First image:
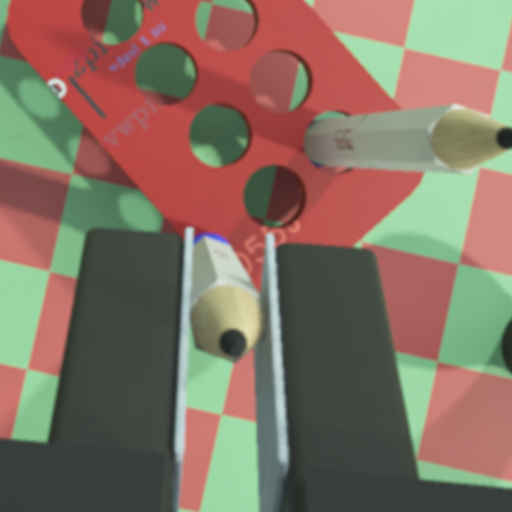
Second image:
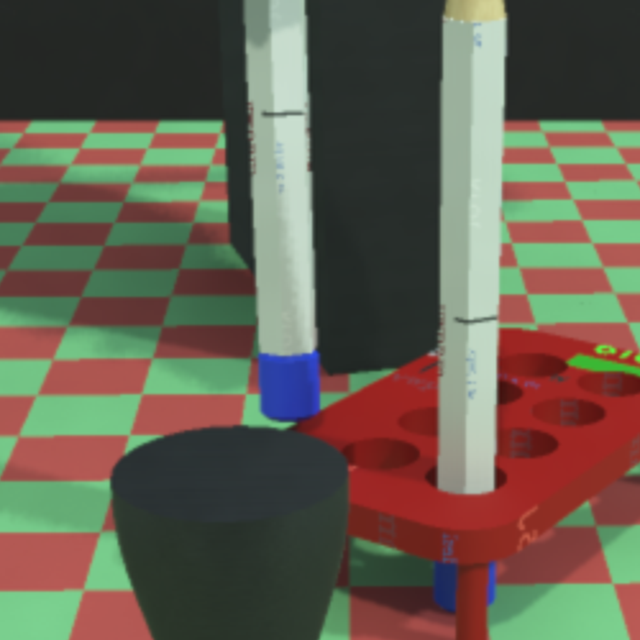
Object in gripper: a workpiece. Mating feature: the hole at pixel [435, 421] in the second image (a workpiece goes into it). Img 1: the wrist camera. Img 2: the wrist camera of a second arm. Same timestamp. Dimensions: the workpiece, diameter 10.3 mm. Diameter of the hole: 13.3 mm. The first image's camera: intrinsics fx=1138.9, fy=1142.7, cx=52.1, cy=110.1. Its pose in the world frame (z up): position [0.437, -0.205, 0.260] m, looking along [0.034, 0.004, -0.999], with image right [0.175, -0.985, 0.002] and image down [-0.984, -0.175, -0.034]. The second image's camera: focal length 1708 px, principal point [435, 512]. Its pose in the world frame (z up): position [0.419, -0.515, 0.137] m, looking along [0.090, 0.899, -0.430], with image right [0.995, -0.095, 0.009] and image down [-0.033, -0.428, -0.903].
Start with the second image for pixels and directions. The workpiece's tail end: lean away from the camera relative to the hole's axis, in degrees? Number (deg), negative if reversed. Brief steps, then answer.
If it were straight, the workpiece would be seen about 68° from end-on
It's seen about 74° from end-on
Its tail end leans 74 - 68 = 6° away from the camera, so its leading end points towards the camera
Answer: +6
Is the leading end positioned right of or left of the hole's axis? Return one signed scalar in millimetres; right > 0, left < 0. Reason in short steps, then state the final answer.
Leading end at [290, 415], hole at [435, 421]
Gap along the axis ≈ 2.4 mm
Pushed straight in, it lands at [290, 428]
Its miss has a component of 144.9 px left
Scale that way ≈ 5.76 px/mm
Offset = 144.9 / 5.76 = 25.2 mm
Answer: -25.2
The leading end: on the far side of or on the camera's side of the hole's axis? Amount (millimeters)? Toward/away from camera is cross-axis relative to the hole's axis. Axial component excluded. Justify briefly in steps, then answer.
Leading end at [290, 415], hole at [435, 421]
Gap along the axis ≈ 2.4 mm
Pushed straight in, it lands at [290, 428]
Its miss has a component of 6.1 px towards the camera
Scale that way ≈ 2.21 px/mm
Offset = 6.1 / 2.21 = 2.8 mm
Answer: 2.8 mm to the camera's side
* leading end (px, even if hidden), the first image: [207, 257]
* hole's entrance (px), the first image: [220, 135]
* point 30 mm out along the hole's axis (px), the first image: [245, 132]
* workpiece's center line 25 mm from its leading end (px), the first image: [211, 268]
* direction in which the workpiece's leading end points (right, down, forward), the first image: [0.11, 0.05, 0.99]
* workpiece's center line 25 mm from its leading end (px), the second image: [285, 271]
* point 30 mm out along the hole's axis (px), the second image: [437, 255]
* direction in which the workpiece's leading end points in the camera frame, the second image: [0.01, 0.95, 0.33]
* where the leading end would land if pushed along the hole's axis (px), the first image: [206, 256]
